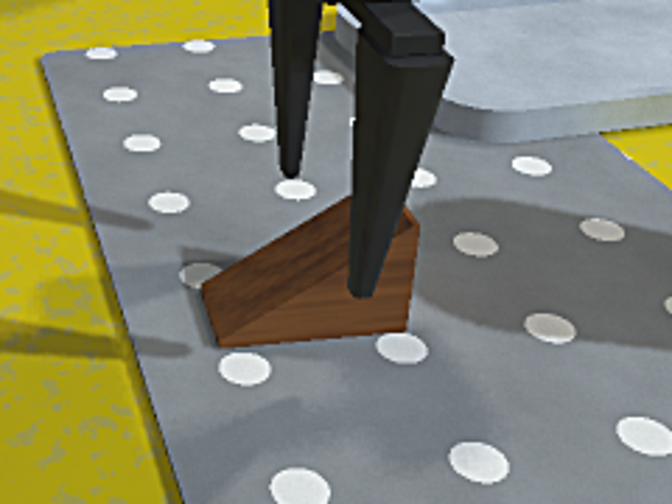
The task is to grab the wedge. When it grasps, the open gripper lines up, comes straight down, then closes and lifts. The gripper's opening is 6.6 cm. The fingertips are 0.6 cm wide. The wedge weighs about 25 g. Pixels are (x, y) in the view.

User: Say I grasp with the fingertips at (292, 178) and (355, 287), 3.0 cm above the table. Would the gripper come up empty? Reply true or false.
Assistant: true
